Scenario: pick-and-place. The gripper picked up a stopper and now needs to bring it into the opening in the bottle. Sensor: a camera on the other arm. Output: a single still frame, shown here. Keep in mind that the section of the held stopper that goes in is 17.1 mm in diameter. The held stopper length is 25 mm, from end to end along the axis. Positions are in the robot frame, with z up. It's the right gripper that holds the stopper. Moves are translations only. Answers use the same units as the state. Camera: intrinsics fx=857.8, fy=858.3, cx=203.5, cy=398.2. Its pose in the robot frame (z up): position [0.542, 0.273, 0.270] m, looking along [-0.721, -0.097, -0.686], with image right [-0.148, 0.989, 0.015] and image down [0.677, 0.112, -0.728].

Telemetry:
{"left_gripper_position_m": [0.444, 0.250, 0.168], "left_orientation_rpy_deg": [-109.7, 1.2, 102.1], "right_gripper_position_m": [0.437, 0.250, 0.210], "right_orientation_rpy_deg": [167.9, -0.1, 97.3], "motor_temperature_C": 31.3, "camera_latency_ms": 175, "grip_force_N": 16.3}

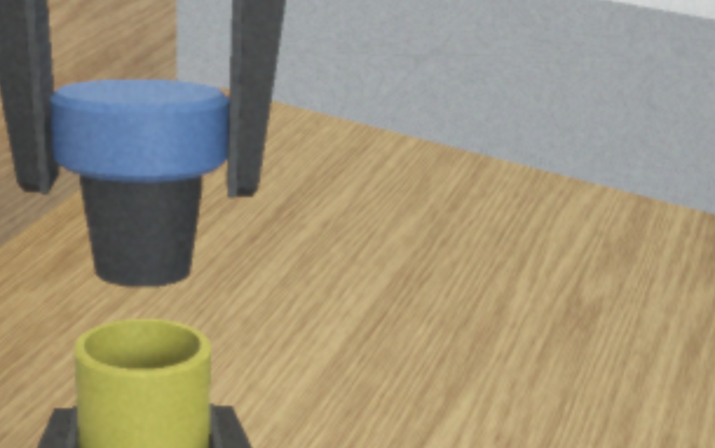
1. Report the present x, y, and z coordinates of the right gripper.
[0.437, 0.250, 0.210]
